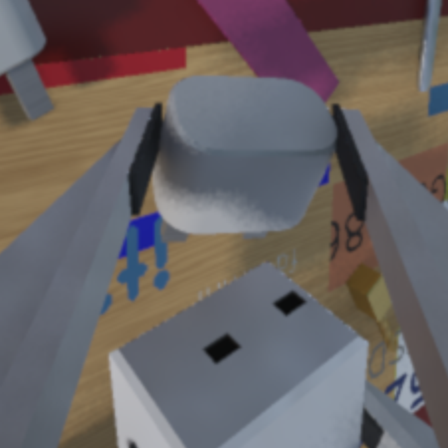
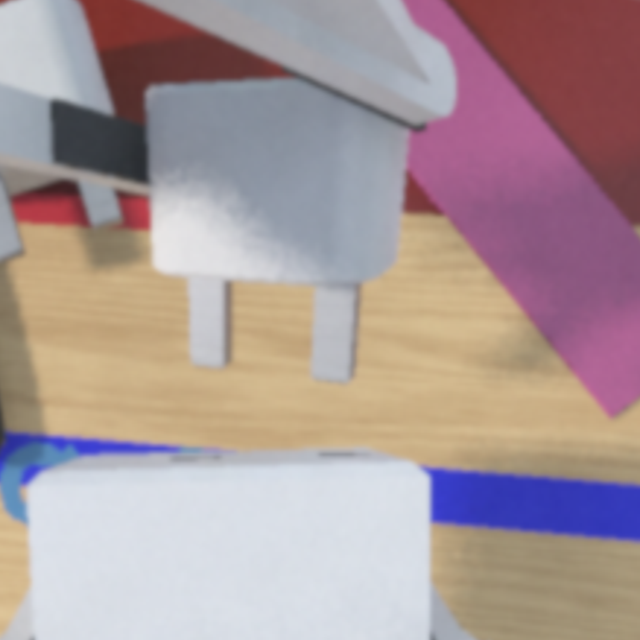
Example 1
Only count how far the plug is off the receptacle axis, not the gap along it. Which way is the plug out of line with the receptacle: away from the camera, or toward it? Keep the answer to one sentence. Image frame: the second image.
It is out of line away from the camera.
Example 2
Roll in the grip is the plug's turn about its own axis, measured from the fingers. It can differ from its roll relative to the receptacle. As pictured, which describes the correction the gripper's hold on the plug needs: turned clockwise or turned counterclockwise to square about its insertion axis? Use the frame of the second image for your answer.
It needs to be turned clockwise.
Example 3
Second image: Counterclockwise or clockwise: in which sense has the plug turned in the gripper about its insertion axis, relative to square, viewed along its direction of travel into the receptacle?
Counterclockwise
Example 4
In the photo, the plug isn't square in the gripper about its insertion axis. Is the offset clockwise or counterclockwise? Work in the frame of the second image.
Counterclockwise
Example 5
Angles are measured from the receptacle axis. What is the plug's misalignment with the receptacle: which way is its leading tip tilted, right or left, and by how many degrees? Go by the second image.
Left, 2 degrees
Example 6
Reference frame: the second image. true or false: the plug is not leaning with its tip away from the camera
false
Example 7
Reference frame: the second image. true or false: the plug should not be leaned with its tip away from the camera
true
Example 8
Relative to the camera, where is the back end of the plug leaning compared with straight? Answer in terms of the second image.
Toward the camera
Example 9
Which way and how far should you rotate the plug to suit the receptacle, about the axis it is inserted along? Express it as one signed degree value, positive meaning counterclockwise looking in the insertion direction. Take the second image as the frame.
+24°
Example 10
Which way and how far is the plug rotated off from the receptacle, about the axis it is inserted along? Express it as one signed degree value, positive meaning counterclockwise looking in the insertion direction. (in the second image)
-24°
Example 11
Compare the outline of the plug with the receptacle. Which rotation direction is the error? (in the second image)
Clockwise
